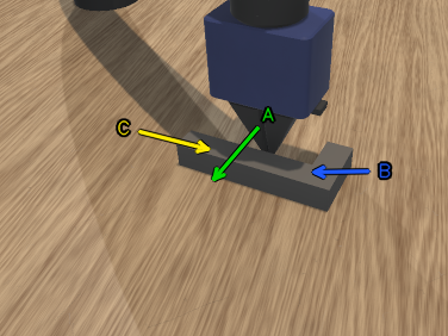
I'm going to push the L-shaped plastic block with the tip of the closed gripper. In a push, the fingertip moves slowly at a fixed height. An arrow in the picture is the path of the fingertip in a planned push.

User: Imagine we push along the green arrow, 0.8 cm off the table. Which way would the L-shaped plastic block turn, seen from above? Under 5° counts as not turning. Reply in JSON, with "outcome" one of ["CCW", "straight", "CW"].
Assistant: {"outcome": "CCW"}
